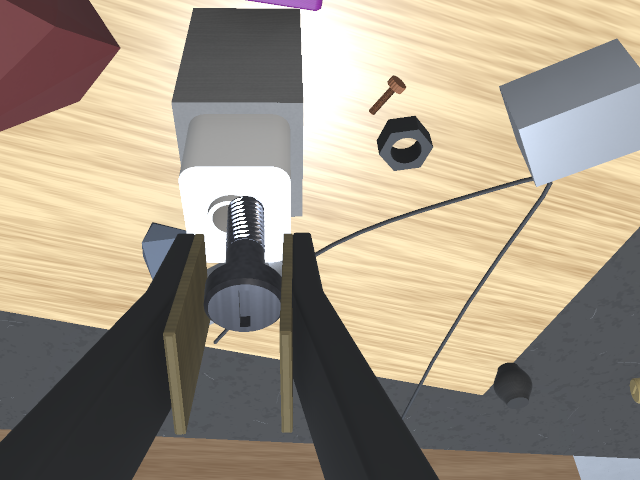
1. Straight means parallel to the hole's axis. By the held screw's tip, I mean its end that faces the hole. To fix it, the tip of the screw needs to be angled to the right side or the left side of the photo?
It needs to be angled to the right side.
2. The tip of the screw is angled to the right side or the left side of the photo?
It is angled to the left side.
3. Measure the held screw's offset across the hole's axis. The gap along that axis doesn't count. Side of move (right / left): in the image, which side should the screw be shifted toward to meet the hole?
Left
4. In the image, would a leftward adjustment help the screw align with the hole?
Yes
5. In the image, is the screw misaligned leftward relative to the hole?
No
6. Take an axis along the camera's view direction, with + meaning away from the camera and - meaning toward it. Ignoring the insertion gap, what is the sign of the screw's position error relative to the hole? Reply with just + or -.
-
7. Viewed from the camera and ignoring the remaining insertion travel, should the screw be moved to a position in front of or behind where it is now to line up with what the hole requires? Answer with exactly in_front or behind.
behind
